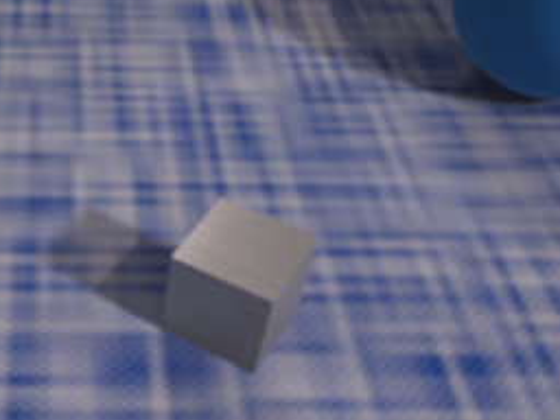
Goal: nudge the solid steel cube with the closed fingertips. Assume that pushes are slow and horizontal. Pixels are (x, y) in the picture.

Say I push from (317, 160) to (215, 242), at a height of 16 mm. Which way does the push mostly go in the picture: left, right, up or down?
left

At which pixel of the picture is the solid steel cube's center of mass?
(237, 284)

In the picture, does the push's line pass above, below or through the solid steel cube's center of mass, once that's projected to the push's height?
Above it

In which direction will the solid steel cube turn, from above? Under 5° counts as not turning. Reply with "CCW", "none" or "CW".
CCW
